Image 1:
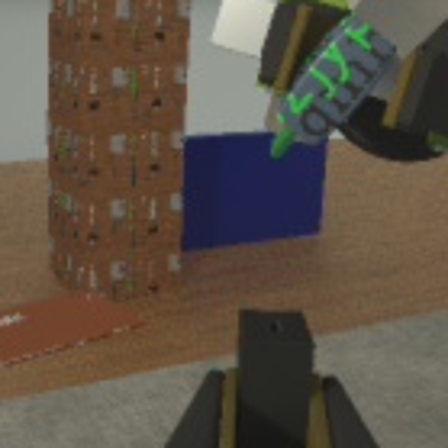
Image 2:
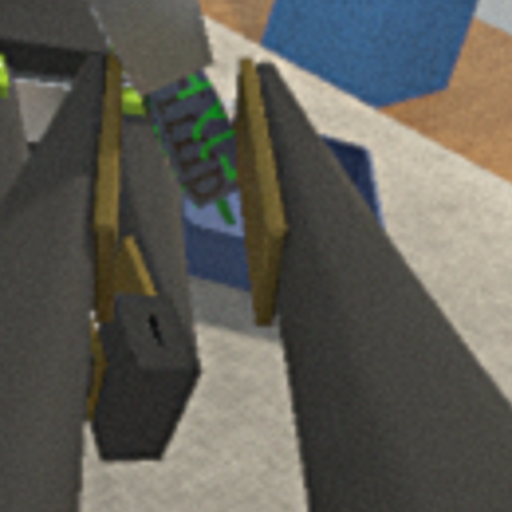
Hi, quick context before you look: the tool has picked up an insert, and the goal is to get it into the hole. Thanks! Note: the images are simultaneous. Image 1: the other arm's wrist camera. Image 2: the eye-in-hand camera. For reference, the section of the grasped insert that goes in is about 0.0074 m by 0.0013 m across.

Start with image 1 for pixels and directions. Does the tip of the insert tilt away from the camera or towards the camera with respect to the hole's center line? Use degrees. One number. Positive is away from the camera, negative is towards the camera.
+11

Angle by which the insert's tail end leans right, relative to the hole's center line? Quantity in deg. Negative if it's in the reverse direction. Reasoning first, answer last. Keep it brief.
Tip at (274,151)
20 mm back along its center line: (354,54)
If it were straight, that would be at (282,25)
The difference has a component of 73.1 px right
At about 6.47 px/mm, that's 73.1 / 6.47 = 11.3 mm
Its tail end leans asin(11.3 / 20) = 34° that way, so its tip points left
=> +34

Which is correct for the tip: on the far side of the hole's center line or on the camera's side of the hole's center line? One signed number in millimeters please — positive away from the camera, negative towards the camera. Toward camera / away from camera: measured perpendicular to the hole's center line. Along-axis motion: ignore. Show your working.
Image 1: tip at (274,151), hole at (275,324)
Image 2: tip at (225,214), hole at (156,330)
Let g be the gap along the axis, d the offset away from image 1's camera, and s the offset to the right in image 1
s ≈ -1.8 mm
In image 1 it looks 27.4 mm out along the axis: 0.96 g + 0.29 d = 27.4
In image 2 it looks 19.0 mm out along the axis: 0.75 g - 0.6 d - 0.29 s = 19.0
Solving: g = 27.5 mm, d = 3.5 mm
=> +3.5
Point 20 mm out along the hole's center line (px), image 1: (282,201)
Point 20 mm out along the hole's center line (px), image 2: (192,237)
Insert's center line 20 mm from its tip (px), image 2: (179,98)
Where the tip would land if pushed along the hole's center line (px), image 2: (171,346)
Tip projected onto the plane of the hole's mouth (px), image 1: (264,318)

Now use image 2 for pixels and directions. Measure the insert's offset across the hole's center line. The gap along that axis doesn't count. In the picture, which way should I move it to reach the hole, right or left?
left

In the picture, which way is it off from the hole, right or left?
right
